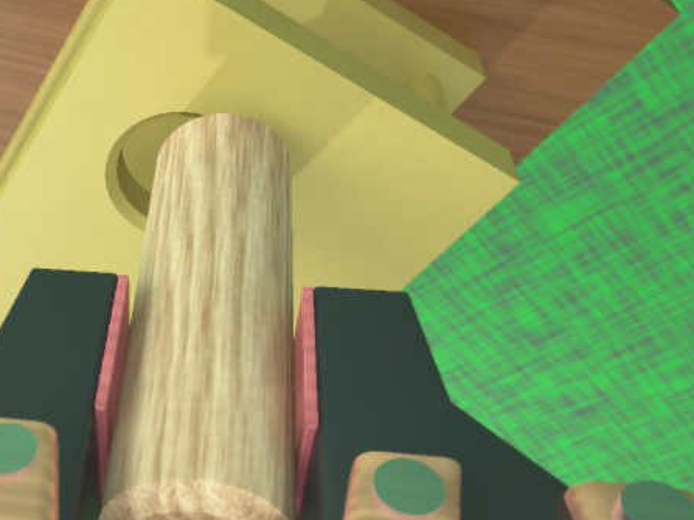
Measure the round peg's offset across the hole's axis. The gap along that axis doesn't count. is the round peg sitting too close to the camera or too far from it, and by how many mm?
too close to the camera, 2.9 mm
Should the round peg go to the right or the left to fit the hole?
It should go to the left.
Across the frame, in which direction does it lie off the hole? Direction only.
right
